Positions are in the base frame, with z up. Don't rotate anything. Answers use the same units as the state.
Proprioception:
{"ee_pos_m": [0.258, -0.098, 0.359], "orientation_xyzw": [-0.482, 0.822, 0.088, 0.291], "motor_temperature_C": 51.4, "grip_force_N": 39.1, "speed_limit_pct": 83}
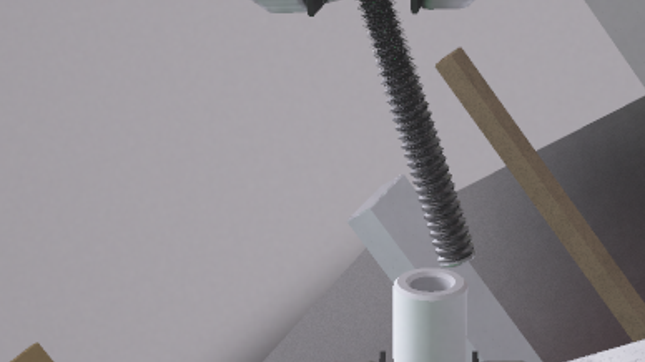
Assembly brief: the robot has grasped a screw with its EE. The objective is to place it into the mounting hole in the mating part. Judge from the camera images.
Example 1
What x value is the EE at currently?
0.258 m
